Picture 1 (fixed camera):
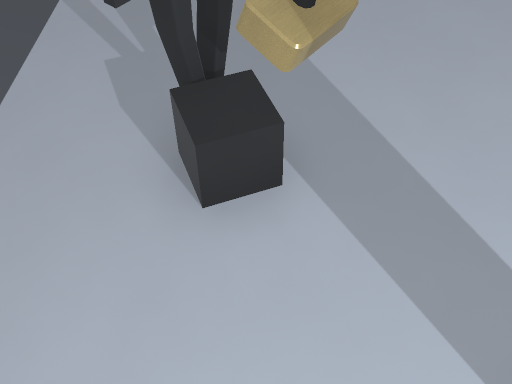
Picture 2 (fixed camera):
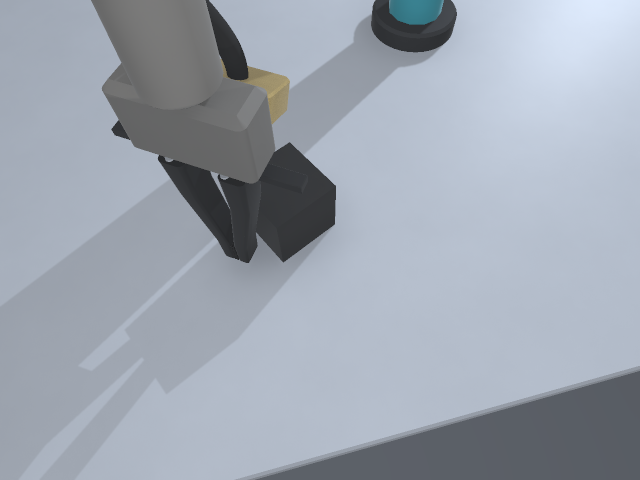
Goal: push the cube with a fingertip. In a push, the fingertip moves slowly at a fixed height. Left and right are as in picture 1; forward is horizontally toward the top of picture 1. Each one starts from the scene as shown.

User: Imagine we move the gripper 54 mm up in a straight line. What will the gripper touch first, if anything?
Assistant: Nothing

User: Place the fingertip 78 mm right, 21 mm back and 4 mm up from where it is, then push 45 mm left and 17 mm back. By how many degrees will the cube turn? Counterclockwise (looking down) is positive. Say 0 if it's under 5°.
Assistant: 0

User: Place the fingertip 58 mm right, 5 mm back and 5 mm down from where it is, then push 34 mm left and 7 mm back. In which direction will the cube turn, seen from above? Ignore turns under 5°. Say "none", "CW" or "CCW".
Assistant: CCW

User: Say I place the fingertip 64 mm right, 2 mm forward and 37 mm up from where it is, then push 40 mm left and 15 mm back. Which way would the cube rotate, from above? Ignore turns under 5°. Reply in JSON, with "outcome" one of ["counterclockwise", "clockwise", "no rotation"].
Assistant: {"outcome": "counterclockwise"}

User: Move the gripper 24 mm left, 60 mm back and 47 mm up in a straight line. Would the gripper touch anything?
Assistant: Yes

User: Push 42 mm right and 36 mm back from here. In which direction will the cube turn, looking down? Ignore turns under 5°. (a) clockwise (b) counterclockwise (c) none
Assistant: a

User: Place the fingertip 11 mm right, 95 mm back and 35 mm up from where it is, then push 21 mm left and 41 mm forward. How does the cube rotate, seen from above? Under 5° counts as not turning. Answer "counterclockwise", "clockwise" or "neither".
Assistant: clockwise

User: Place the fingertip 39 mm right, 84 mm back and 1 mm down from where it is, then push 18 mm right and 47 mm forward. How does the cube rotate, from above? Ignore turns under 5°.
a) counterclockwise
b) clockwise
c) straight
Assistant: a

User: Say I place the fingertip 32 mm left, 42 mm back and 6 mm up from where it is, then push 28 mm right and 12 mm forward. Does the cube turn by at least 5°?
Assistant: Yes.

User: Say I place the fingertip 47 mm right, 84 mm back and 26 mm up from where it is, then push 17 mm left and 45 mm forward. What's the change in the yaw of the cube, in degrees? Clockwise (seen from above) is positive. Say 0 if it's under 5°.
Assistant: -37

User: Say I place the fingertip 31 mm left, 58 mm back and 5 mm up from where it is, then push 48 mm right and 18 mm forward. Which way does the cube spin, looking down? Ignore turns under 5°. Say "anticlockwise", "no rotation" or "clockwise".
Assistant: clockwise

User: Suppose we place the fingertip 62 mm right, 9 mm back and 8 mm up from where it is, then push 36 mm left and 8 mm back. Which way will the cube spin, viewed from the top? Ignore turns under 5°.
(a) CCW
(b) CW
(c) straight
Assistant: a

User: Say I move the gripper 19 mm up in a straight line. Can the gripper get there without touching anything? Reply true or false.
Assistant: true
